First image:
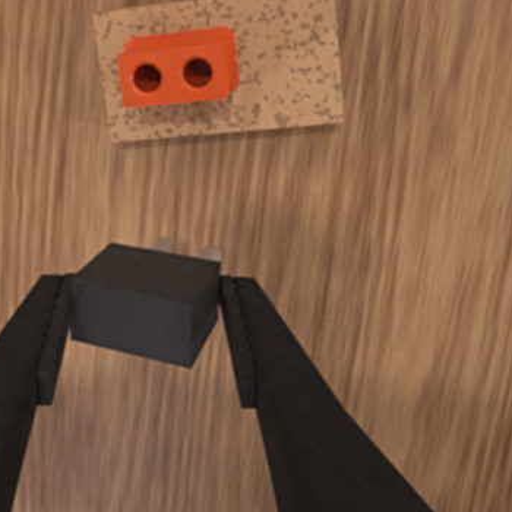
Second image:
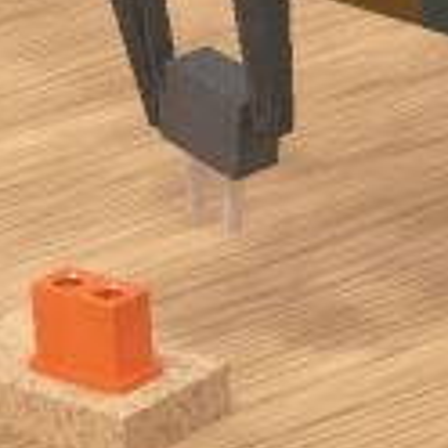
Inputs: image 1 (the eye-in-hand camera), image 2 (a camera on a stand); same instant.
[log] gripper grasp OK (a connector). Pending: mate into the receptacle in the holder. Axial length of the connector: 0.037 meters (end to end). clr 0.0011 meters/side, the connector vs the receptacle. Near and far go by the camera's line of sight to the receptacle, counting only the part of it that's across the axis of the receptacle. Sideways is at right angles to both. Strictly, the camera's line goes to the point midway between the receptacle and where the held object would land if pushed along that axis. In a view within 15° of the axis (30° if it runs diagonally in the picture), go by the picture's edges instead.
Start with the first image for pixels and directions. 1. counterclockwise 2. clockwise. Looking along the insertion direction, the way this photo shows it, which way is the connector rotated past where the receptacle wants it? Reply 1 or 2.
2
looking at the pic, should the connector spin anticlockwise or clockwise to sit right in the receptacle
anticlockwise
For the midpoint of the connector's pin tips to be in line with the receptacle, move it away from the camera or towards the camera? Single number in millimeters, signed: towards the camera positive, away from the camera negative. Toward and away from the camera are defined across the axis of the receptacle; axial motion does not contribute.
38
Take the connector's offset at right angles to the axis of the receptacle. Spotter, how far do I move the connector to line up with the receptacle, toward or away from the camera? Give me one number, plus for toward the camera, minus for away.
+38 mm
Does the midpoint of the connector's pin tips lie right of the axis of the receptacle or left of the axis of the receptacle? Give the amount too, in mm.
right, 19 mm
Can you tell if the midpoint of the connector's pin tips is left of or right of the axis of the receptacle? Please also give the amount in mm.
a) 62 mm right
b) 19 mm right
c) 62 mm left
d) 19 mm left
b
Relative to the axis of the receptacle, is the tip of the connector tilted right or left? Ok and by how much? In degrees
right, 11 degrees
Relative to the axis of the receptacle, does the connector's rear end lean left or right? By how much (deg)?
left, 11 degrees
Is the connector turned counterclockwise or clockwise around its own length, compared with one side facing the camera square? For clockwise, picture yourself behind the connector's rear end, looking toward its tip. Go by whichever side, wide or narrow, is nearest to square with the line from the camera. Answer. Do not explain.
counterclockwise
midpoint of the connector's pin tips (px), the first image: (187, 249)
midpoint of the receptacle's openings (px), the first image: (171, 76)
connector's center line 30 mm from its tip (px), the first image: (141, 307)
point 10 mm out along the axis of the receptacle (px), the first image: (165, 84)
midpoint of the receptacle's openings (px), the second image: (89, 286)
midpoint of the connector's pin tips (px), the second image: (214, 216)
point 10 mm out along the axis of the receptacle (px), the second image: (86, 243)
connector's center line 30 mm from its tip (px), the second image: (222, 100)
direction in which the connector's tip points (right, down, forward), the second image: [-0.03, 0.80, 0.60]
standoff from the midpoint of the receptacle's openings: 3 mm
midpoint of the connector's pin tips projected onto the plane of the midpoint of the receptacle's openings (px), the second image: (214, 227)
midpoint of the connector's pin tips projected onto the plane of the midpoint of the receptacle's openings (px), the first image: (188, 245)
